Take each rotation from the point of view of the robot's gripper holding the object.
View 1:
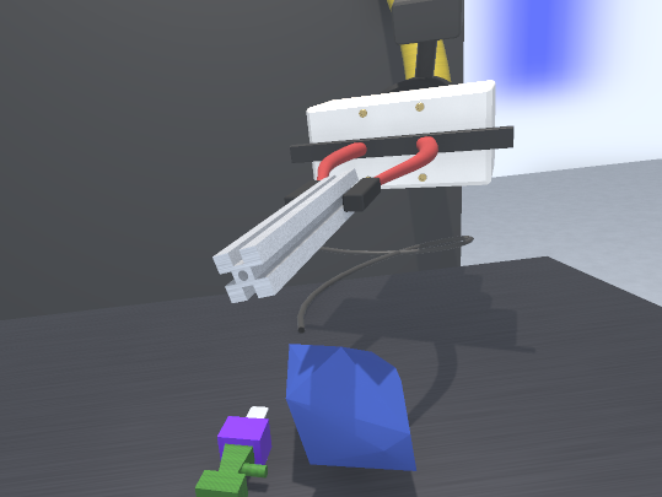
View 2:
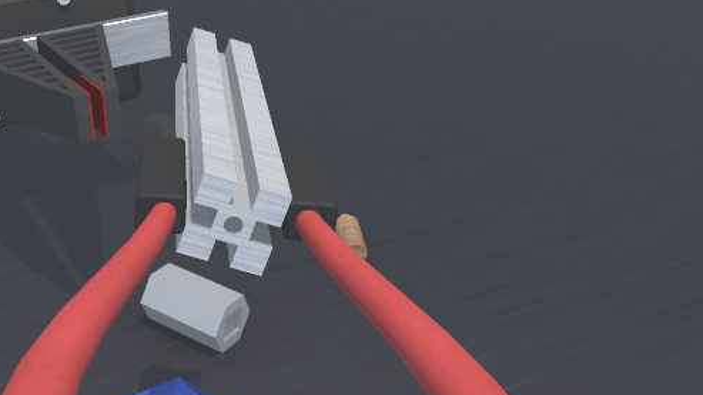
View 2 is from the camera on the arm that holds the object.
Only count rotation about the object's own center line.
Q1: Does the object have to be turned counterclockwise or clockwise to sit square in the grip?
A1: counterclockwise
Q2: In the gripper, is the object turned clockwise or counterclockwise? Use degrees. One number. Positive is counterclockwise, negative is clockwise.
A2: -14
